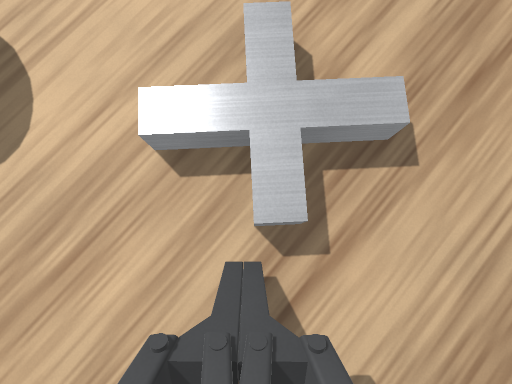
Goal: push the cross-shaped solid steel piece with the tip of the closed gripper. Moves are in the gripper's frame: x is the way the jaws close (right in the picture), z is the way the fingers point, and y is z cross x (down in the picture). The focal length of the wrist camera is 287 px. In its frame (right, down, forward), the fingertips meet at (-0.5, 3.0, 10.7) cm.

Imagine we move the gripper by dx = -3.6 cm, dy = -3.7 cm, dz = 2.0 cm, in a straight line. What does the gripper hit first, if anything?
Nothing

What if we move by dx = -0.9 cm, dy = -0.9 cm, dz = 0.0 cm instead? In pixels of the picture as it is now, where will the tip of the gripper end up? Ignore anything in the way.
(218, 254)
